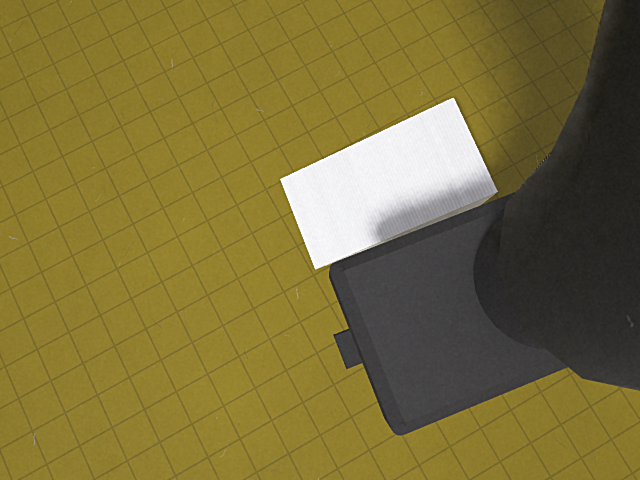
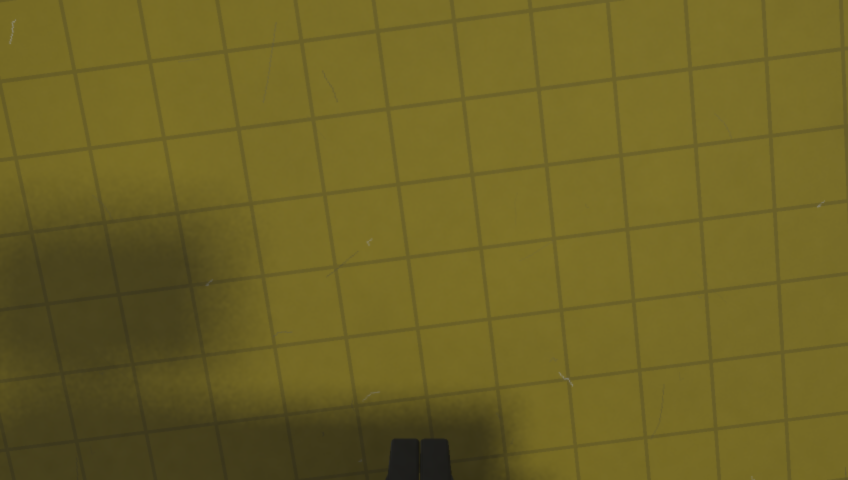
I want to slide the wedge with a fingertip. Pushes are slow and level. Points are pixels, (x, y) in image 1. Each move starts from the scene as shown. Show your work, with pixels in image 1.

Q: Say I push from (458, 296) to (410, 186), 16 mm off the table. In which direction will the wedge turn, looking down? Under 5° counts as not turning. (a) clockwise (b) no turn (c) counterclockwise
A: Center of mass: (404, 179)
The line of the push goes through the center of mass.
That leaves almost no lever to turn it.
Answer: b

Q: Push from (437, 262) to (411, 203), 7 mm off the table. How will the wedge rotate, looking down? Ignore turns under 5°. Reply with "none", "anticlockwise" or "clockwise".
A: Center of mass: (404, 179)
Looking along the push, its line passes 1 mm left of the center of mass.
That leaves almost no lever to turn it.
Answer: none
